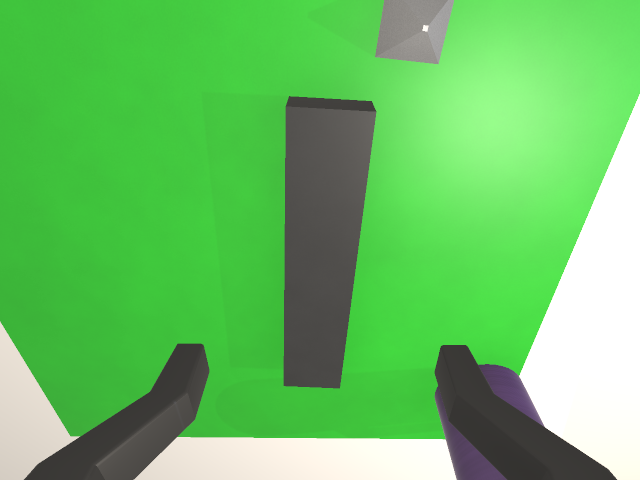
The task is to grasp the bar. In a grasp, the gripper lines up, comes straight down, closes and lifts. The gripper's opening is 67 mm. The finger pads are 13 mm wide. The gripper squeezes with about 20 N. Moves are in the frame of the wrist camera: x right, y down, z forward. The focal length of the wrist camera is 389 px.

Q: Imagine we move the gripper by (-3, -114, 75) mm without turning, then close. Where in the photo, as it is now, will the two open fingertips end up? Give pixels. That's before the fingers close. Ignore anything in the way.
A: (246, 74) and (385, 74)

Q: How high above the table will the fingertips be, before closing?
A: 13 mm

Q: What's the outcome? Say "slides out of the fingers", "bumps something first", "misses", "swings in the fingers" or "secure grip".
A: misses

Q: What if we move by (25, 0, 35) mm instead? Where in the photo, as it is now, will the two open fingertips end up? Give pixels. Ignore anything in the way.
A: (298, 330) and (475, 331)

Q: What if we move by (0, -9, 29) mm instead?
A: (229, 309) and (413, 310)

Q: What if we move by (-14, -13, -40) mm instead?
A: (68, 356) and (426, 358)

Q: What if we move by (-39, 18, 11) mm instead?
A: (95, 403) and (305, 404)

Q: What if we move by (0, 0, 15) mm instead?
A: (220, 344) and (423, 345)

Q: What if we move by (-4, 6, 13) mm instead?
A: (206, 364) and (413, 365)

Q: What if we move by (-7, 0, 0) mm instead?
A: (181, 358) and (412, 360)

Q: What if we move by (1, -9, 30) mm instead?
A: (234, 309) and (416, 310)
